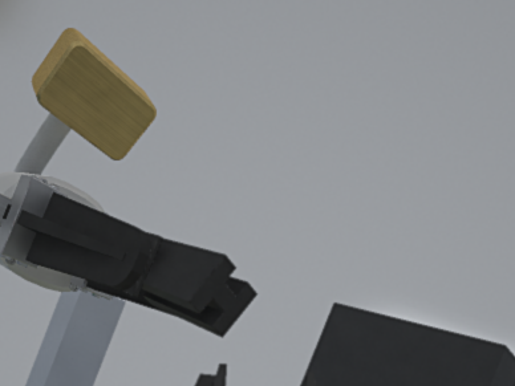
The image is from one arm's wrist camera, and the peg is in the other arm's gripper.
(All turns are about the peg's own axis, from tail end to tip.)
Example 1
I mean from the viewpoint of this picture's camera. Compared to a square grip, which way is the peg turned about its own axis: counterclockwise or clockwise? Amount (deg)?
Clockwise, 18.2°
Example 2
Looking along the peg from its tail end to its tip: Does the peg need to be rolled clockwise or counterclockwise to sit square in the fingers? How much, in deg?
Clockwise, 18.2°
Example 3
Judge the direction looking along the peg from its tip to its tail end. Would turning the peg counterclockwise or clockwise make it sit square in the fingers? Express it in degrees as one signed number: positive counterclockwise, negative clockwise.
18.2
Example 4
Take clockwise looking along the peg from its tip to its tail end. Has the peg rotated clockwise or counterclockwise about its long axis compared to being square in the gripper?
Clockwise
